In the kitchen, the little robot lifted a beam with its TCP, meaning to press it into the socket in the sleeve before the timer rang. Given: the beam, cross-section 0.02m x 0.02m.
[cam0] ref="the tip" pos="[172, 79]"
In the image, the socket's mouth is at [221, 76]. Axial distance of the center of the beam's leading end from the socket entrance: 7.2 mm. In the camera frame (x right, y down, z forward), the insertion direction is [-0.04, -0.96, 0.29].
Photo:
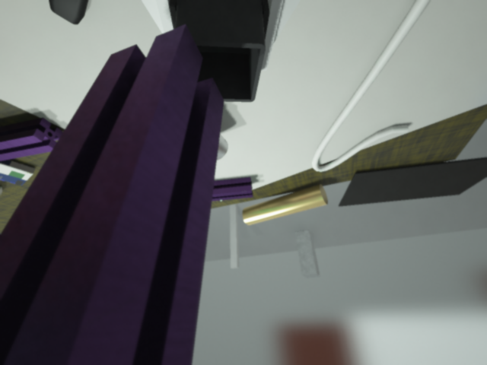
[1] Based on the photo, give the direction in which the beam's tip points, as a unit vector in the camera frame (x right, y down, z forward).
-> [0.04, -0.85, 0.52]

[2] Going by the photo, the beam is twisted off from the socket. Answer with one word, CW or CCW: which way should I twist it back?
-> CW

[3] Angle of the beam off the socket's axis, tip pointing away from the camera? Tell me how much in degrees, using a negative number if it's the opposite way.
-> +13

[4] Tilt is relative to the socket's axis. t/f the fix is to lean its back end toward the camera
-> false

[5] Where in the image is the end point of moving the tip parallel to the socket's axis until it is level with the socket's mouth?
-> [174, 57]

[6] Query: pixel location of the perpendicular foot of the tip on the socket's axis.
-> [221, 97]

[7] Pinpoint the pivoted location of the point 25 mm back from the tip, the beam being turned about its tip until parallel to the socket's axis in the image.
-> [166, 172]

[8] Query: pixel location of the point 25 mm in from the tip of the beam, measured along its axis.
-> [147, 158]

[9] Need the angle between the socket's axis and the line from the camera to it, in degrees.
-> 48

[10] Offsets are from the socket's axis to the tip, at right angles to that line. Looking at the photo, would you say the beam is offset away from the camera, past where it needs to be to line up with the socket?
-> No

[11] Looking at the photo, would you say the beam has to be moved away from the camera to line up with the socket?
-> Yes

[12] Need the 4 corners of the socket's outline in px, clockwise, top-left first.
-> [179, 44], [260, 48], [251, 99], [190, 98]
